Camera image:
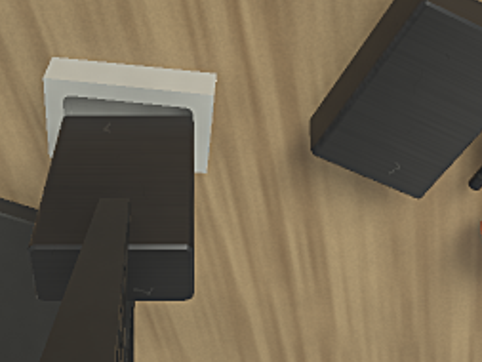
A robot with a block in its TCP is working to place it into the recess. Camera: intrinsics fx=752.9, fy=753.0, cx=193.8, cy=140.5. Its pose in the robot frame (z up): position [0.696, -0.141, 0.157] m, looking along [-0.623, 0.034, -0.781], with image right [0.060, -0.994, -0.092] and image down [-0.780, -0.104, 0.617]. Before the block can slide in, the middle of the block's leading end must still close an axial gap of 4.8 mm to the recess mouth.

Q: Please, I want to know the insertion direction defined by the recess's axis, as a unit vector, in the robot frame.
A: [0.00, 0.00, -1.00]

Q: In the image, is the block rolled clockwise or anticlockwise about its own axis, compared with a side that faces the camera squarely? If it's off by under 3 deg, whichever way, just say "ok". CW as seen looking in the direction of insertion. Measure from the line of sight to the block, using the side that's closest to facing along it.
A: anticlockwise

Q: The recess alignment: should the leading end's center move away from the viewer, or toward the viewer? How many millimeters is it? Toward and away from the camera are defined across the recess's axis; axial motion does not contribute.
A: 0 mm

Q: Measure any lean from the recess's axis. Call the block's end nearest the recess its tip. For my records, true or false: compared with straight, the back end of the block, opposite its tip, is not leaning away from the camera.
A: True

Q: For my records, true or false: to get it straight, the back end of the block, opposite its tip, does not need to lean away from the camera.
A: False

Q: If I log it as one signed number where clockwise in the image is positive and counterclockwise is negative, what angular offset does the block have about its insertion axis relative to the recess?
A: -4°

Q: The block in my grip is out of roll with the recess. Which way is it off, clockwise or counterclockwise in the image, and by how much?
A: Counterclockwise, by 4°.

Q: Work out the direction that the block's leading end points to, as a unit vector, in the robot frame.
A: [-0.07, 0.09, -0.99]

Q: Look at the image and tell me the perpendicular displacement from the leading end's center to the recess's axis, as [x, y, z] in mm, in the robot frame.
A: [-0.1, 1.1, 0.0]

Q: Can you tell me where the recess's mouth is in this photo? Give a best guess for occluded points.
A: [127, 127]

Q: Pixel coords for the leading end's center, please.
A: [129, 139]

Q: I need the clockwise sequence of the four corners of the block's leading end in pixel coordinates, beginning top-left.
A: [64, 115], [191, 115], [191, 162], [69, 162]

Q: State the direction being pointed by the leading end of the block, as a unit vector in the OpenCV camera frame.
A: [0.00, -0.57, 0.82]

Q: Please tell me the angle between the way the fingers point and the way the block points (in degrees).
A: 0

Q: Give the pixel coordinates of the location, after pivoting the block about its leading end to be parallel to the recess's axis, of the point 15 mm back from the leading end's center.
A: [118, 179]

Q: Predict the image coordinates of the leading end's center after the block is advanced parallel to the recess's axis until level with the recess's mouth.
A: [132, 127]

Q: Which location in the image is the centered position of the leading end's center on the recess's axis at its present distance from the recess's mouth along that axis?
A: [124, 139]

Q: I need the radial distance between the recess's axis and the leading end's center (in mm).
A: 1
